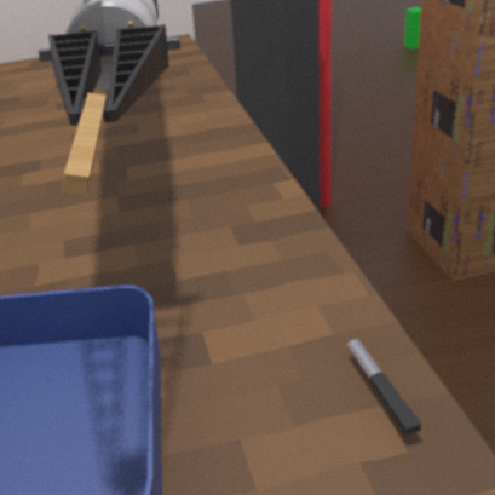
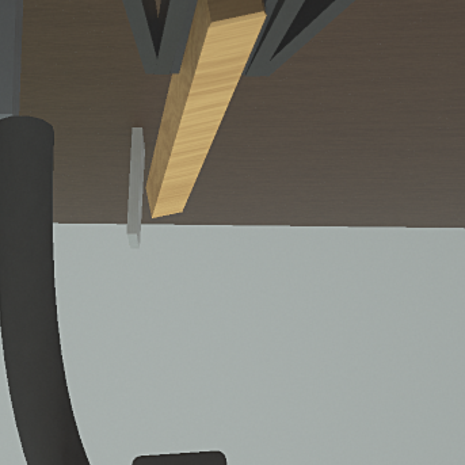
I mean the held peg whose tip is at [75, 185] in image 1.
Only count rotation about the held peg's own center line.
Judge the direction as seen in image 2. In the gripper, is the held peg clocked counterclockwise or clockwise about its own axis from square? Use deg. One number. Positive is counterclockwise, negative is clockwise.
13
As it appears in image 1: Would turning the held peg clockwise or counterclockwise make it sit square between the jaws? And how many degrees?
Counterclockwise, 13 degrees
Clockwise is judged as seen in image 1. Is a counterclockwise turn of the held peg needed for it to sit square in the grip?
Yes
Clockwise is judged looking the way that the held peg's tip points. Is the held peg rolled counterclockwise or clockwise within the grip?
Counterclockwise
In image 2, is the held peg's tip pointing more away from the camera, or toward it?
Away
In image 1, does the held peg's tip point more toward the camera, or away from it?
Toward
